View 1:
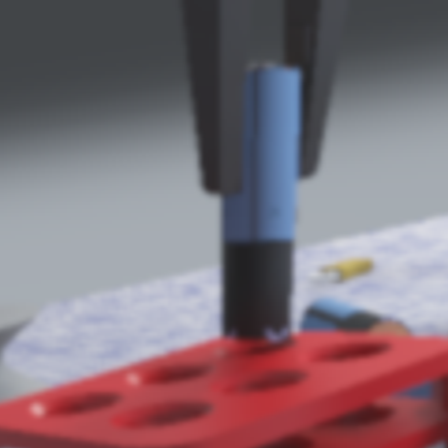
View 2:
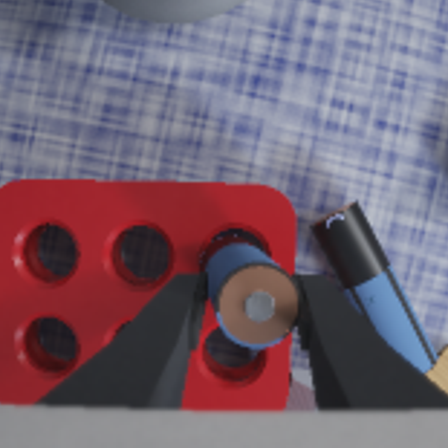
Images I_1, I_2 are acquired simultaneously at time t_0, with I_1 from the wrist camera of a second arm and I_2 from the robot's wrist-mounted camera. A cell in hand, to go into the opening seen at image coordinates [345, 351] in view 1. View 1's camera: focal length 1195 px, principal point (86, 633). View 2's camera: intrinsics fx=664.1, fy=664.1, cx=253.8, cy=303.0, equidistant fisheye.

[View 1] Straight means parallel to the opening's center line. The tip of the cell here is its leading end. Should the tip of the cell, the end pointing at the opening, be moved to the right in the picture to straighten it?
Yes
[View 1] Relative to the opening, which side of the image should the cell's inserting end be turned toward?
Right
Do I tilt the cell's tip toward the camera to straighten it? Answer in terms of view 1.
No.
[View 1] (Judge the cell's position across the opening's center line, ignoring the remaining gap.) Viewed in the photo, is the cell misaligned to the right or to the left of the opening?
Left
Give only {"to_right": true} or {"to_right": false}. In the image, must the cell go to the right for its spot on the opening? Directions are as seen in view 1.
{"to_right": true}
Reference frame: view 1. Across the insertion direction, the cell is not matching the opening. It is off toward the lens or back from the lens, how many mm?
Back from the lens, 20.4 mm.
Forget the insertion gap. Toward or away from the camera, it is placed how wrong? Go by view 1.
Too far away from the camera
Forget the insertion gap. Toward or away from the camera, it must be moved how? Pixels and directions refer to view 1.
Toward the camera
